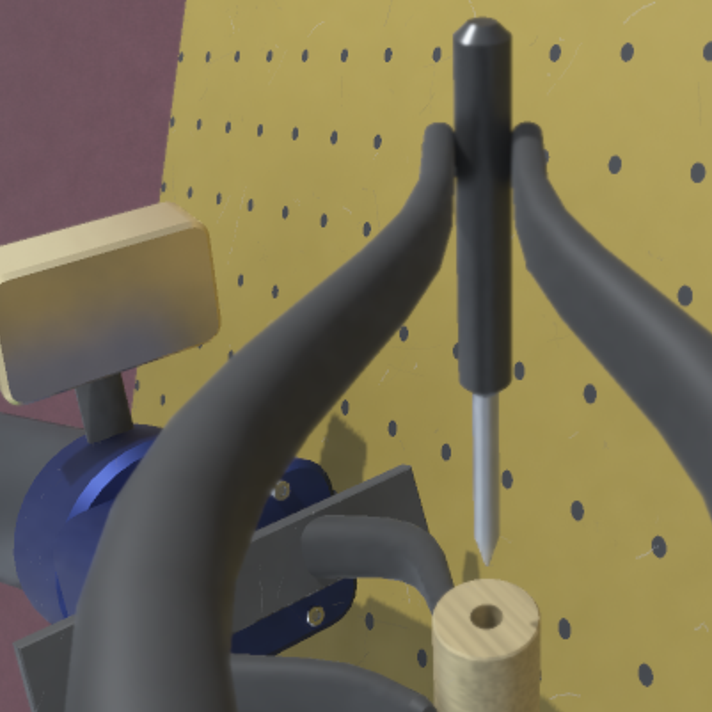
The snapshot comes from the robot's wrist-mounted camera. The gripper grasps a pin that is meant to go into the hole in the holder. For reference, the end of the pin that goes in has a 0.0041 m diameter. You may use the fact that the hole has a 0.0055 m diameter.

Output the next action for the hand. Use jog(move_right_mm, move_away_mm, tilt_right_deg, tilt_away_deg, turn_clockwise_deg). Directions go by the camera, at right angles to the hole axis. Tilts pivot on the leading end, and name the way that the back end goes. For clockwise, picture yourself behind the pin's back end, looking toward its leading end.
jog(-0.1, 0.5, 0, 0, 0)
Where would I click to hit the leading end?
(487, 565)
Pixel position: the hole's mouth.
(486, 616)
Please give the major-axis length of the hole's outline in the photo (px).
33 px
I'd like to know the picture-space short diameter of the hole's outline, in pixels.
25 px
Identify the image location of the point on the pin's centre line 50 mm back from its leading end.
(484, 293)
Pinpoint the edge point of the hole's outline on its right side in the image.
(503, 616)
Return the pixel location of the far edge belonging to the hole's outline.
(486, 604)
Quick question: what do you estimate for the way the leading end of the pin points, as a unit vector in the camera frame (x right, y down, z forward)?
[0.00, 0.94, 0.35]
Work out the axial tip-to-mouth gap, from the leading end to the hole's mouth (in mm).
11 mm
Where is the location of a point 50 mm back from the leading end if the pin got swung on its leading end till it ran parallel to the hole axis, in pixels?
(485, 293)
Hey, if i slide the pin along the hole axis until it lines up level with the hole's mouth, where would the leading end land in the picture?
(487, 618)
